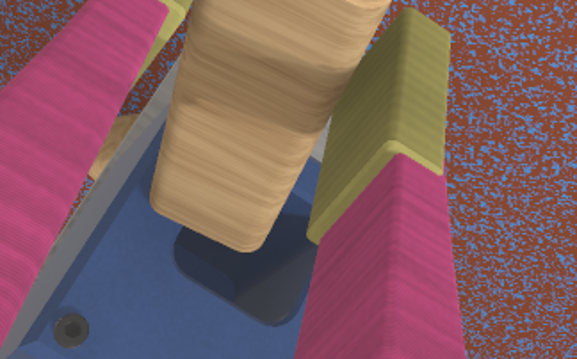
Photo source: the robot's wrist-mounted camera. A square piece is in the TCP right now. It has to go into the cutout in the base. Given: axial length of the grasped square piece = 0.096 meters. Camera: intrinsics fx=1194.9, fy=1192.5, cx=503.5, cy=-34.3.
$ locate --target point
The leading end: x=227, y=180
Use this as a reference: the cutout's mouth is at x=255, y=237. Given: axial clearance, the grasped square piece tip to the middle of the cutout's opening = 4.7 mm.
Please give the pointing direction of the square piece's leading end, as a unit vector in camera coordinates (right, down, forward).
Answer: [-0.32, 0.47, 0.82]
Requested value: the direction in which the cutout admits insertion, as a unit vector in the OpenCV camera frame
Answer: [-0.55, 0.46, 0.70]
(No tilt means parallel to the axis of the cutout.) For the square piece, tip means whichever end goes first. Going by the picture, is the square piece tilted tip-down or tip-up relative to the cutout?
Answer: tip-up
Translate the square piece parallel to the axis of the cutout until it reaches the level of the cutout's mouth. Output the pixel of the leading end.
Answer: x=217, y=189
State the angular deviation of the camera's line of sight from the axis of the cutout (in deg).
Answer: 29.0
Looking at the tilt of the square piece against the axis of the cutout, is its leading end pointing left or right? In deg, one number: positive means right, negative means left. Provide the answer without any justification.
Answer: 14.7
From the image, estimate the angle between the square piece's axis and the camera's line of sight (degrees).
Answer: 19.9
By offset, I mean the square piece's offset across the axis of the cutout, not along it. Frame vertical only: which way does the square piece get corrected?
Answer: Toward the bottom
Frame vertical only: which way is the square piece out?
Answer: Toward the top
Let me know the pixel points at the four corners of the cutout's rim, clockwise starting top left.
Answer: x=230, y=148, x=337, y=218, x=282, y=331, x=165, y=258
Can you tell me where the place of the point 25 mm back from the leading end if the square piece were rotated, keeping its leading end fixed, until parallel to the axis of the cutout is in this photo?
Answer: x=286, y=128
